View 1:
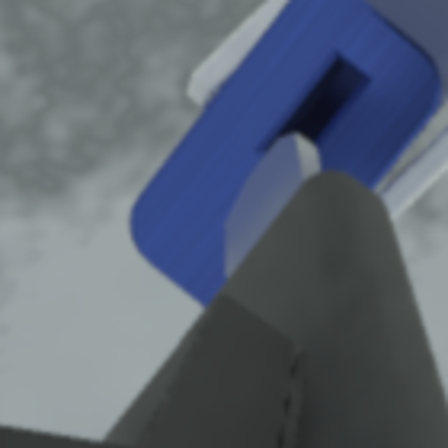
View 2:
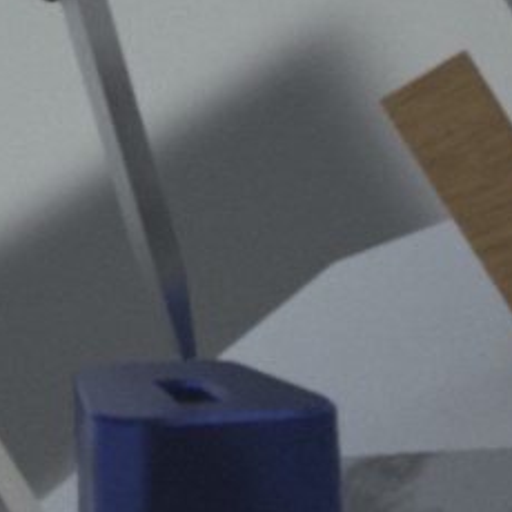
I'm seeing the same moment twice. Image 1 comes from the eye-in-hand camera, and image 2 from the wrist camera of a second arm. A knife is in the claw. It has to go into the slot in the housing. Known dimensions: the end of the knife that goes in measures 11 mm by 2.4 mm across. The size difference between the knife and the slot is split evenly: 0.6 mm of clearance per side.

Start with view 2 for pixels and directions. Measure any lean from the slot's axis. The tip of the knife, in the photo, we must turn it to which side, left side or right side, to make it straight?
left
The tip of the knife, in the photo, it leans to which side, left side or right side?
right
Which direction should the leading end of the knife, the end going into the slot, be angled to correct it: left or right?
left
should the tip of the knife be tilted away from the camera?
no
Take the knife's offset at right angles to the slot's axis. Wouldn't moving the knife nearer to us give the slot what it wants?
Yes
